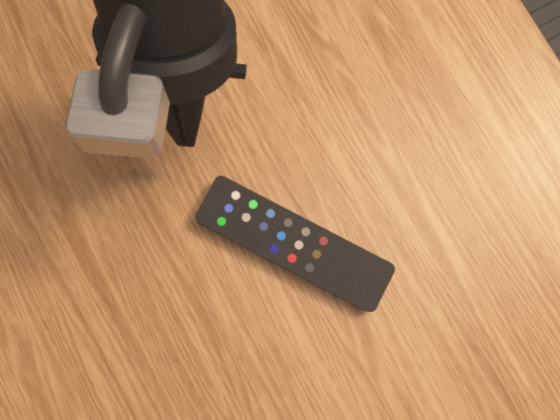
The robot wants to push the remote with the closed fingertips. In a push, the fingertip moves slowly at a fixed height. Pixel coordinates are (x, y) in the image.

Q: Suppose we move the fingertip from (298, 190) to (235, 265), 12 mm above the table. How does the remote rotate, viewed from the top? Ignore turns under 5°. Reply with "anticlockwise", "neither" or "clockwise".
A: anticlockwise
